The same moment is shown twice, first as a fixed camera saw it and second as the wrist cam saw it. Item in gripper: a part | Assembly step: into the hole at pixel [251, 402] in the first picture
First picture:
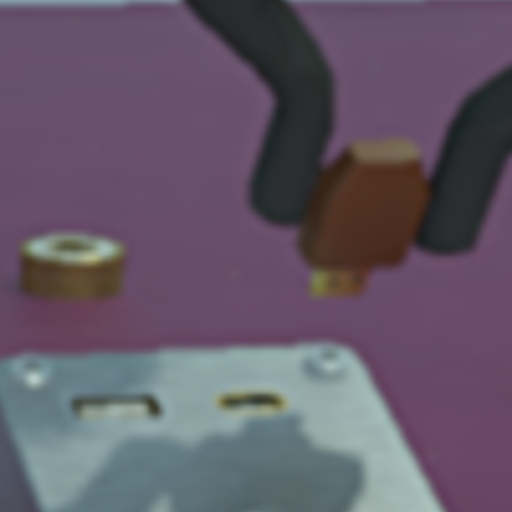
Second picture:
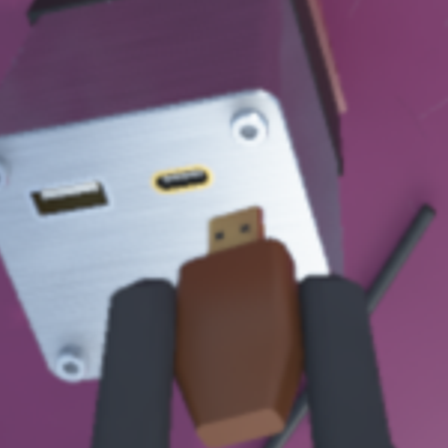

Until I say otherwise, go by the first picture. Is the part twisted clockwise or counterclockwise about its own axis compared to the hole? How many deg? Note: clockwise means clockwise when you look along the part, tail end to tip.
Counterclockwise, 6°
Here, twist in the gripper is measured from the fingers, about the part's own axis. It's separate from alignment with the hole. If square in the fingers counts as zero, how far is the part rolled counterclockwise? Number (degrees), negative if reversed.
20
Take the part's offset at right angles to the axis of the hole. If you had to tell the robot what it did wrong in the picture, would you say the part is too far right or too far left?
I'd say it's too far right.
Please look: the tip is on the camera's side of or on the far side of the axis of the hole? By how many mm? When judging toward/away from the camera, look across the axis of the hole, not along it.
Far side, 9.4 mm
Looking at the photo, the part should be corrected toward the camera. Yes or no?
Yes
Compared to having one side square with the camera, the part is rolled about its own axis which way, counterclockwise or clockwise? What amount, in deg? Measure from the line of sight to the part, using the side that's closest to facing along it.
Hard to tell from this view: probably between 16° counterclockwise and 53° counterclockwise. I'd look again from closer, or from another side.
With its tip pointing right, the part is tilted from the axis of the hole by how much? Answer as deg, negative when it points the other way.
-6
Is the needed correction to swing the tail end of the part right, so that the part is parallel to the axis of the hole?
No
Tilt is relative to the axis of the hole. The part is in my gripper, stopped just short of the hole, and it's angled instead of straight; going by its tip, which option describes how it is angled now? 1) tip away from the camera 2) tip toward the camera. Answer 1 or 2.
1
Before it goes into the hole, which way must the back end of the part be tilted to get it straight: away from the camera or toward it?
The back end must be tilted 6° away from the camera.
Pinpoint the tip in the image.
(336, 292)
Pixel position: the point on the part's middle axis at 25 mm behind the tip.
(384, 153)
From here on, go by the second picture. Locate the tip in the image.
(235, 215)
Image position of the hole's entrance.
(182, 179)
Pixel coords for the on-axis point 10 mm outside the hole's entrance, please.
(172, 231)
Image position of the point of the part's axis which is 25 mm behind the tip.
(240, 422)
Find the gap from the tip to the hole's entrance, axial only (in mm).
14.6 mm
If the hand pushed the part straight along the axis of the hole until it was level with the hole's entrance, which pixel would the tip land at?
(242, 140)
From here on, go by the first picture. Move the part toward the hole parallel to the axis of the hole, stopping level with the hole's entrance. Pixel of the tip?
(319, 377)
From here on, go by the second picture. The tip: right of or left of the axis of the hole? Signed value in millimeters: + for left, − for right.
-8.6
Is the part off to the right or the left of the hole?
It's off to the right.
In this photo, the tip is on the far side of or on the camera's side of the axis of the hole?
Camera's side
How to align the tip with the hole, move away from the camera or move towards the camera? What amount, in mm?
Away, 9.4 mm
